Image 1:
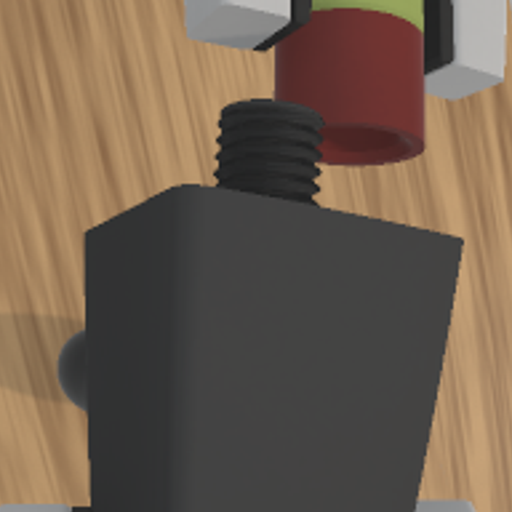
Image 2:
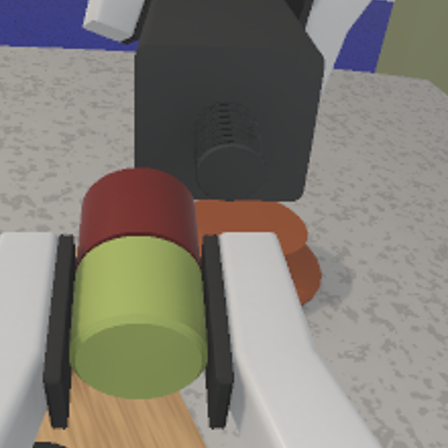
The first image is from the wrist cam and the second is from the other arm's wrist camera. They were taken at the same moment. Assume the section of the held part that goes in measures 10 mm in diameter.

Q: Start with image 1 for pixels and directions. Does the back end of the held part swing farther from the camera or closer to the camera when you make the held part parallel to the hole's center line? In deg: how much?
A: 0 degrees

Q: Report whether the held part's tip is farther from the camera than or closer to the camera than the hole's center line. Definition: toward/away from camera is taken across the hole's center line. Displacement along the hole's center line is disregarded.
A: Closer

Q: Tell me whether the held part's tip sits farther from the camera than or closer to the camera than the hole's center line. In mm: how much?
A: Closer, 11.6 mm

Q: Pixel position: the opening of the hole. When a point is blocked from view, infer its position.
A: [349, 145]

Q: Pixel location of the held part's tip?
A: [271, 114]

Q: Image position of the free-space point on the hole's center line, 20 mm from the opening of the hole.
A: [346, 333]

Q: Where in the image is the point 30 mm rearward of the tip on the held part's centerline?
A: [248, 436]

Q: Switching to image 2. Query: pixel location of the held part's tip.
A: [230, 174]

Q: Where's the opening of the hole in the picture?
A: [138, 213]

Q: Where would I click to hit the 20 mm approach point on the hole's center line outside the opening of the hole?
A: [138, 131]

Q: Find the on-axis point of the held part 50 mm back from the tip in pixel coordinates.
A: [212, 22]

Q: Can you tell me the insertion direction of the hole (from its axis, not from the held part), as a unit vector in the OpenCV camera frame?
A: [0.00, 0.67, -0.74]

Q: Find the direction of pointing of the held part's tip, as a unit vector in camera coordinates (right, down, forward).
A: [-0.04, 0.65, -0.76]

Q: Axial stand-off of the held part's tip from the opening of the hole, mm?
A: 0.7 mm

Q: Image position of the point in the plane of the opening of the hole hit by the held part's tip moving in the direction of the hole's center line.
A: [231, 177]

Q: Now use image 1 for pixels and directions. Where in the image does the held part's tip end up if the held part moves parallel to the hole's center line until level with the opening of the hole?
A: [271, 108]

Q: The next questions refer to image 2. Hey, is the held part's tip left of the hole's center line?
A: No
